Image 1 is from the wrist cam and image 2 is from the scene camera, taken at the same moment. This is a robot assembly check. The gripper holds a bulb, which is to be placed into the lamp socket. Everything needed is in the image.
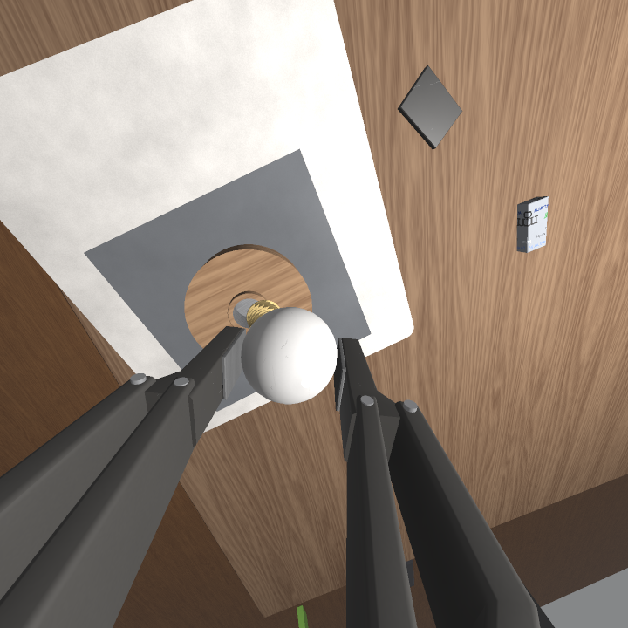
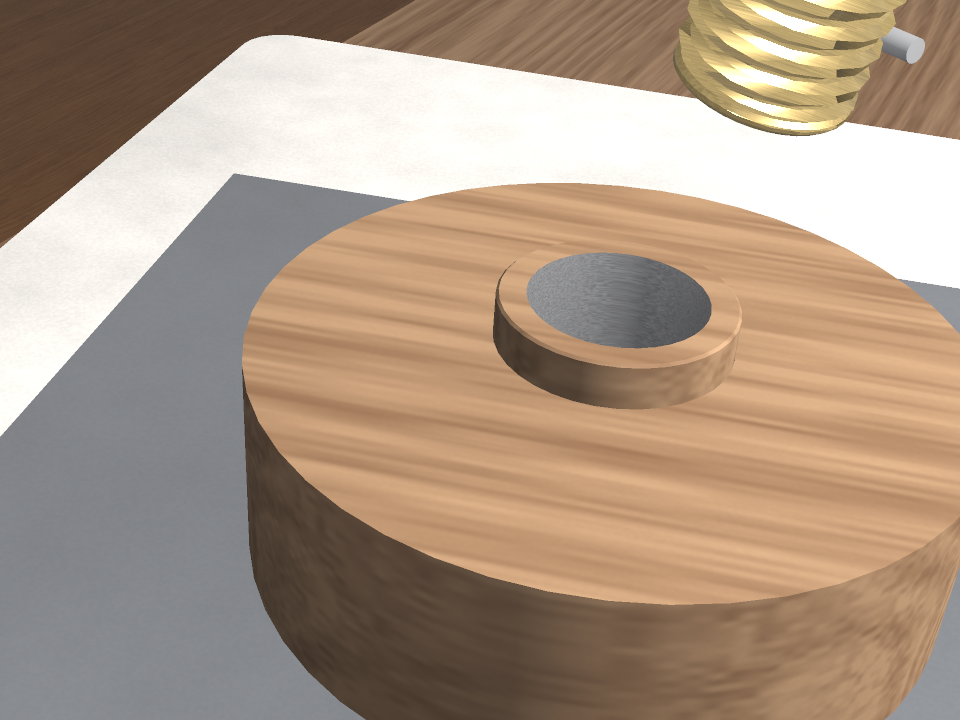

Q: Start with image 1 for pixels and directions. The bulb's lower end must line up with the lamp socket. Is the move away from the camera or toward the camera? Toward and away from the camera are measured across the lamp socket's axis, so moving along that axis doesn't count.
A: away

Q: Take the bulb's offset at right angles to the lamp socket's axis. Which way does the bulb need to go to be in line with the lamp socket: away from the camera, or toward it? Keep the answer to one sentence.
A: It needs to go away from the camera.

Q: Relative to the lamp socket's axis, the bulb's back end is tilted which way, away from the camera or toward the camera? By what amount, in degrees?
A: 0°

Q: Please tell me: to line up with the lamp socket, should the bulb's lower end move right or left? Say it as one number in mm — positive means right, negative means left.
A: -11

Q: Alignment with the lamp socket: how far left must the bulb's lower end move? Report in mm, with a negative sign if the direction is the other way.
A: +11

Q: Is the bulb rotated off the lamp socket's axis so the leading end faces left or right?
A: left

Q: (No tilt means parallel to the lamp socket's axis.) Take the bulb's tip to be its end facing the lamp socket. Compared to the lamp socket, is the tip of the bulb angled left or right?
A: Left.

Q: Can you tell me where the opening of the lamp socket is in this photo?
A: [249, 313]

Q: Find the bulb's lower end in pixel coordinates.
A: [263, 315]

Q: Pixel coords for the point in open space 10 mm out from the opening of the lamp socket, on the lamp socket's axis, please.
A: [249, 318]

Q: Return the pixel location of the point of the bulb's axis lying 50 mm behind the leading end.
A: [285, 348]

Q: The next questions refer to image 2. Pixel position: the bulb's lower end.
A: [759, 85]

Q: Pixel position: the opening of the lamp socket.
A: [618, 297]

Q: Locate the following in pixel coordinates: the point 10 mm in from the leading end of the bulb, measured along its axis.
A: [786, 20]

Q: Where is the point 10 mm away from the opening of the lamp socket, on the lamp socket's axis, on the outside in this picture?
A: [626, 237]

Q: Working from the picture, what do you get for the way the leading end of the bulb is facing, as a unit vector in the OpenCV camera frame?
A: [-0.22, 0.72, 0.65]

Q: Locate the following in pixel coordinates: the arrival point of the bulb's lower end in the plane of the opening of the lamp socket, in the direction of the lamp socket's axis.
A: [722, 297]

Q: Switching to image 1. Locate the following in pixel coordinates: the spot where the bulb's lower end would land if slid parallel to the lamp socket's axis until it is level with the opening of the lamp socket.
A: [262, 301]
